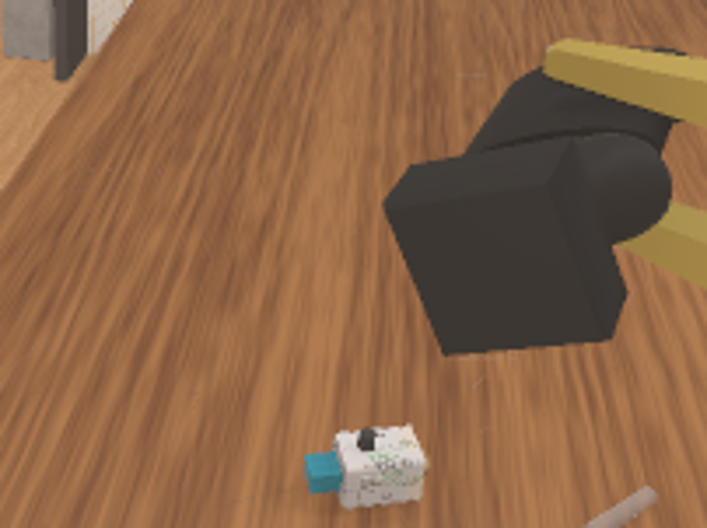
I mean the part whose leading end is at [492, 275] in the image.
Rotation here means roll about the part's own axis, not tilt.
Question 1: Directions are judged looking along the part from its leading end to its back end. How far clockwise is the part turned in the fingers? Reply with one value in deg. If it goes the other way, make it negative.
-26.5
